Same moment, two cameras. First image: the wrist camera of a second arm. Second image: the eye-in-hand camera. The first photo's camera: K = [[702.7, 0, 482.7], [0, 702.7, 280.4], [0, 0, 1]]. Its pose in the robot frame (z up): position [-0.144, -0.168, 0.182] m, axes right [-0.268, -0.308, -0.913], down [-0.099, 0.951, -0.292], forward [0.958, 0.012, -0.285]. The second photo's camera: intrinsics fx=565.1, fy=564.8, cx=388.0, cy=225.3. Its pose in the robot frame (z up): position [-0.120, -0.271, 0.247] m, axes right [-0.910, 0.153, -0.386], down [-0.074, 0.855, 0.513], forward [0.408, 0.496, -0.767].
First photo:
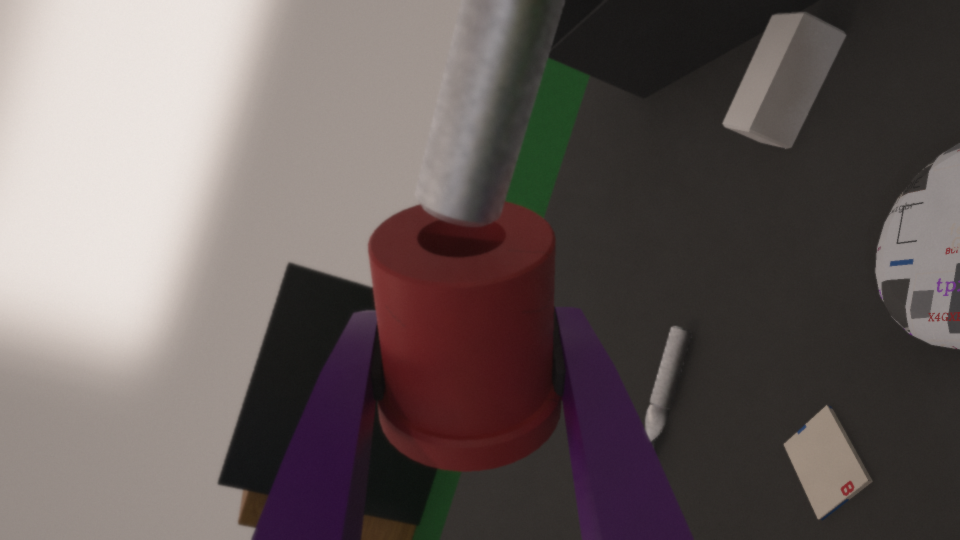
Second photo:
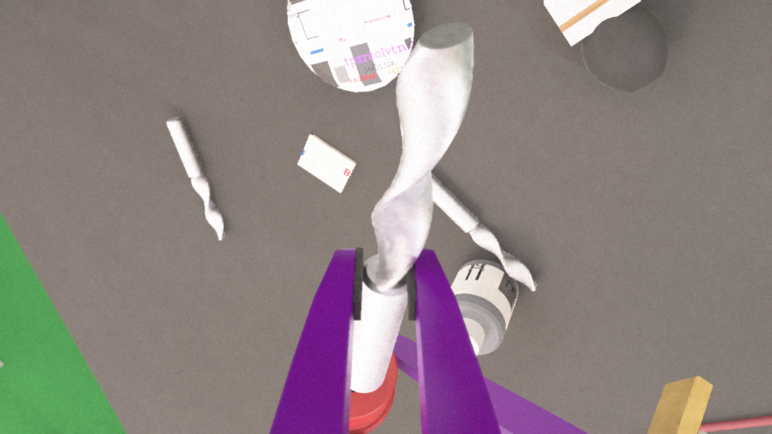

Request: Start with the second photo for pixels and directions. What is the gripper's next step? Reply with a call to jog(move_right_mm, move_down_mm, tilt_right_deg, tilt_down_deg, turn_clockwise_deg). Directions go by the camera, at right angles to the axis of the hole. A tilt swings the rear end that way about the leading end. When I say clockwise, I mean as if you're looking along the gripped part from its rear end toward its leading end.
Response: jog(-3.0, -2.4, -5, 17, 0)
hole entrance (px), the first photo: (461, 235)
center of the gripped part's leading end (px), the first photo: (455, 211)
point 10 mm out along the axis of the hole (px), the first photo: (457, 162)
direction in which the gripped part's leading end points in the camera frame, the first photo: [-0.26, 0.87, 0.41]
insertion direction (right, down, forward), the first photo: [0.03, 0.85, 0.52]
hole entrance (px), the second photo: (350, 369)
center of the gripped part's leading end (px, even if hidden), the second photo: (362, 374)
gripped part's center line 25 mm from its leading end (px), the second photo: (377, 315)
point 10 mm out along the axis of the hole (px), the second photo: (351, 360)
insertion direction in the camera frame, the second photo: [-0.08, 0.44, 0.89]
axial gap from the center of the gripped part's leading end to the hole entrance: 5.2 mm
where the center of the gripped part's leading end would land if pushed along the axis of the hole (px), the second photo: (361, 379)
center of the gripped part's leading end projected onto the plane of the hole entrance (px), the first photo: (457, 249)

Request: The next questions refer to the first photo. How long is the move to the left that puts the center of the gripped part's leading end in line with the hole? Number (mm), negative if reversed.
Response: -0.6
